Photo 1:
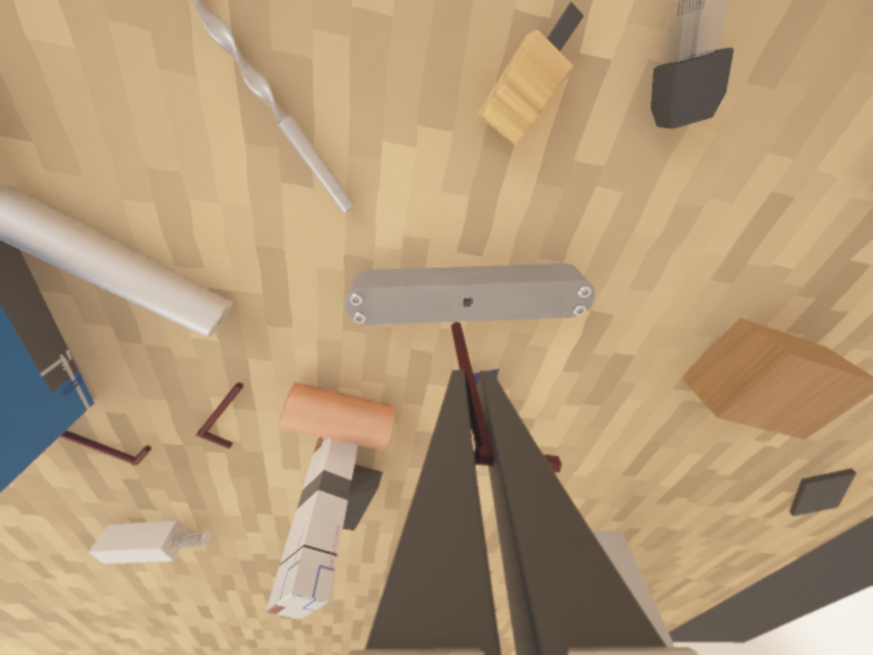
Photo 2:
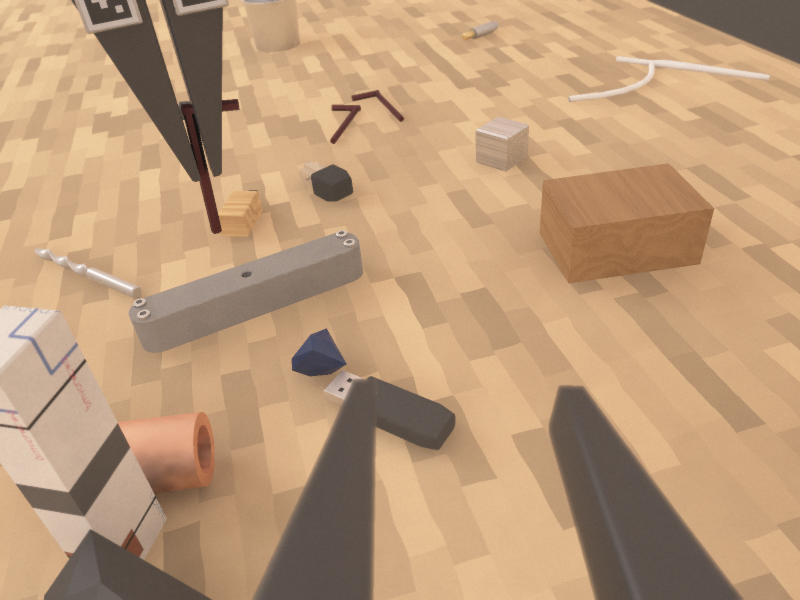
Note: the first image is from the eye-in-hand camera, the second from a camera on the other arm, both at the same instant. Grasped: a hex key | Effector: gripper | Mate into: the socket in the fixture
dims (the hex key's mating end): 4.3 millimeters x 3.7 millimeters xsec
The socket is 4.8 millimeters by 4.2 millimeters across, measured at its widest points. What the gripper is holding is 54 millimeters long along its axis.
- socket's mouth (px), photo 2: (246, 273)
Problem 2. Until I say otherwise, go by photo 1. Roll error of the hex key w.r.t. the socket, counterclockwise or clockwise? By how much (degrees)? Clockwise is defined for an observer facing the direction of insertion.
Unclear from this view: probably between 27.0° clockwise and 9.0° counterclockwise. I'd look again from closer, or from another side.
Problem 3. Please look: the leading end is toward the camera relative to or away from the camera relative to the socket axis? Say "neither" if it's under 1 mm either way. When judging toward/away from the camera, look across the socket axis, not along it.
toward
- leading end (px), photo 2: (216, 231)
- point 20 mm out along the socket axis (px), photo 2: (236, 234)
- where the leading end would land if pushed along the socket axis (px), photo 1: (451, 295)
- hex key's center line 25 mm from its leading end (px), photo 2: (203, 176)
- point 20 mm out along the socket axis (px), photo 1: (474, 331)
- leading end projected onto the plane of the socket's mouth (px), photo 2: (229, 274)
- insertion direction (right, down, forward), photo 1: [-0.03, -0.57, 0.82]
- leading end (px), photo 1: (456, 326)
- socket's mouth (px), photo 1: (468, 302)
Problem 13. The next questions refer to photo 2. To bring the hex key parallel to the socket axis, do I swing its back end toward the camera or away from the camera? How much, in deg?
0.2° toward
